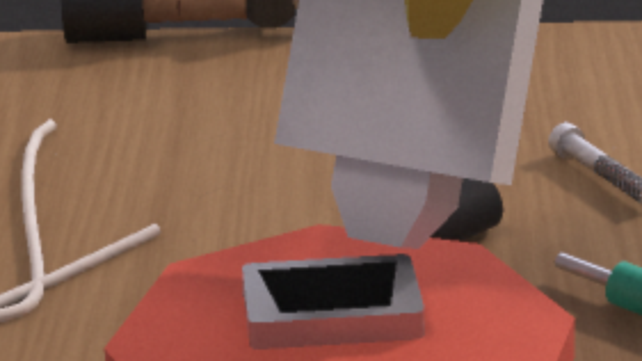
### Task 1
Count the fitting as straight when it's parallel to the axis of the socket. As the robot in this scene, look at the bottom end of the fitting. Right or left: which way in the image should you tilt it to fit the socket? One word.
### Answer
right

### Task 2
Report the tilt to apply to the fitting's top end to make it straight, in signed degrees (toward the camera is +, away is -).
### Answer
+25°

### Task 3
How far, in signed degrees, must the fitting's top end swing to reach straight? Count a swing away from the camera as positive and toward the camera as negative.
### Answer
-25°

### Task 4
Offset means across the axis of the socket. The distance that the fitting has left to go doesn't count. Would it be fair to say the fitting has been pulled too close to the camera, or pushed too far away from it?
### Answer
pushed

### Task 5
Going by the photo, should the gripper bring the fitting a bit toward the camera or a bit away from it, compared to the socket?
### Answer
A bit toward the camera, 14.7 mm.

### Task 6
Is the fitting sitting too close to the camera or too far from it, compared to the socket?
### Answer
Too far

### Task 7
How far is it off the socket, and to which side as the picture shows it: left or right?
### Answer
10.7 mm to the right

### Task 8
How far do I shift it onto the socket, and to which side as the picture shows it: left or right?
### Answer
10.7 mm to the left

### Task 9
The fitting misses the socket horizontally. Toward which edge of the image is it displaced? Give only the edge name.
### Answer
right
